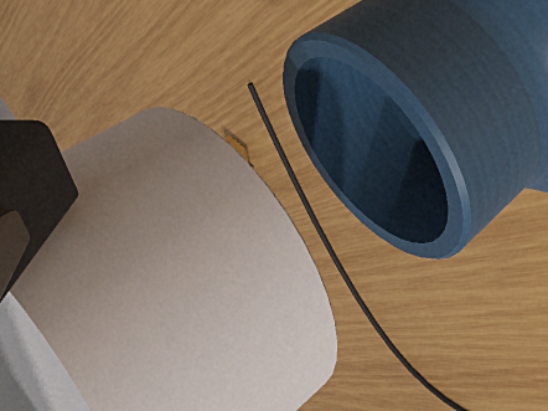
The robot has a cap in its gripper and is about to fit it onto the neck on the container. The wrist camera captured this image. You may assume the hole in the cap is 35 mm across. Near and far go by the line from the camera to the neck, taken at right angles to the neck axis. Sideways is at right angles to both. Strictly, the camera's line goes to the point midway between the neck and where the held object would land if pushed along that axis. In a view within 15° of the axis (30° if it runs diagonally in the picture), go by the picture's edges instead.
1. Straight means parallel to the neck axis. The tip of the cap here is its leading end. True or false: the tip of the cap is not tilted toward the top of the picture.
True
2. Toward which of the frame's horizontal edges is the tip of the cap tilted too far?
Toward the bottom edge
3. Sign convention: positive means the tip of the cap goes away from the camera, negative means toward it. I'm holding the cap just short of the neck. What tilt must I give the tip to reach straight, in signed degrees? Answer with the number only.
-5
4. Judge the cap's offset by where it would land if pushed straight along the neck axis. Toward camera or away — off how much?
8.4 mm away from the camera.
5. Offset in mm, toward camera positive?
-8.4 mm
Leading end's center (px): (227, 250)
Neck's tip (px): (367, 152)
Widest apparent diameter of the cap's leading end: 326 px
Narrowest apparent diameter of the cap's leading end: 127 px
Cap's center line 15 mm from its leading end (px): (97, 341)
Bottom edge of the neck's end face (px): (444, 255)
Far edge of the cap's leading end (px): (183, 283)
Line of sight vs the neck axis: 66°
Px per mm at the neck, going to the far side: 3.5
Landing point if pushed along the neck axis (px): (341, 164)
